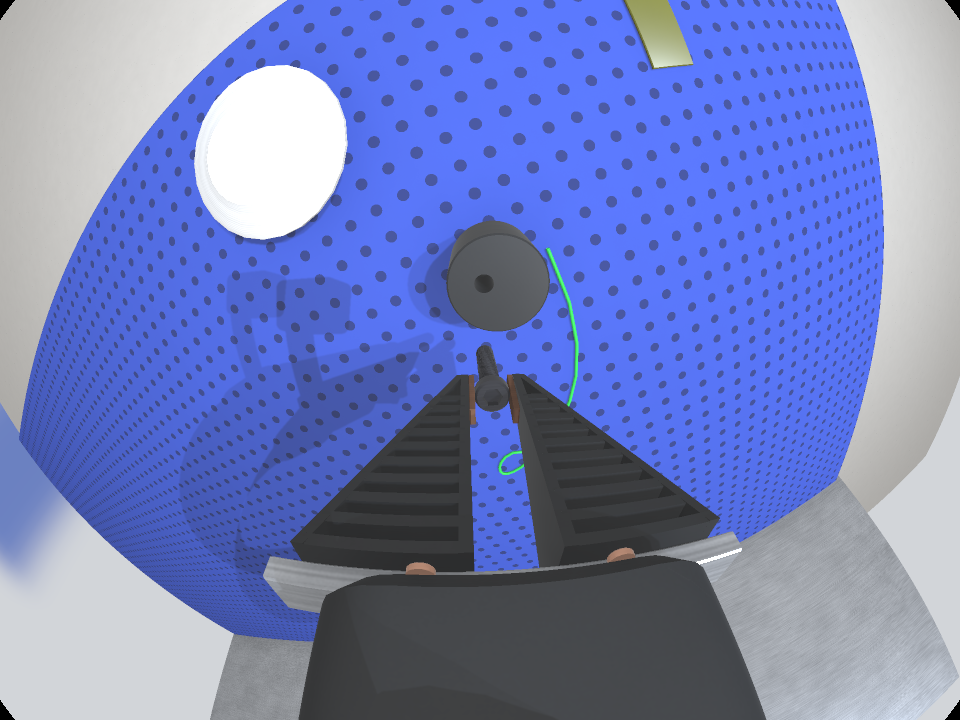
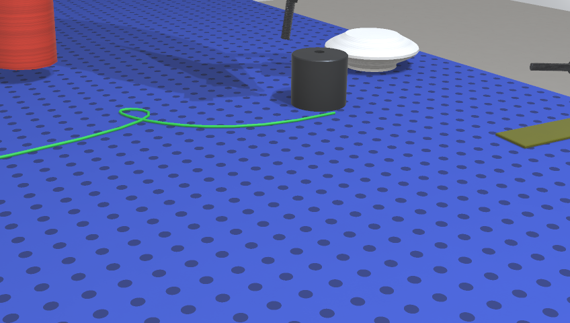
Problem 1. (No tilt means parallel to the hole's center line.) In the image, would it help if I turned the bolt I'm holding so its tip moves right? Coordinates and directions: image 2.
Yes

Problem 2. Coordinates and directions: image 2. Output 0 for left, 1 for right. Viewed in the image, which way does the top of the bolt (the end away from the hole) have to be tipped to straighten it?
0

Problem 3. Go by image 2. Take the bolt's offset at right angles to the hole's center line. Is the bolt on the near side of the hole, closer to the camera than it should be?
Yes

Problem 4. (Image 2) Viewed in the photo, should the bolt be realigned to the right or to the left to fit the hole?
Right

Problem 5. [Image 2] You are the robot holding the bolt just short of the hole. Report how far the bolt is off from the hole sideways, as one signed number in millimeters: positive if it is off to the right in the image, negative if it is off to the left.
-29.1 mm

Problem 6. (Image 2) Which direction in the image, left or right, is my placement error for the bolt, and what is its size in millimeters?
Left, 29.1 mm
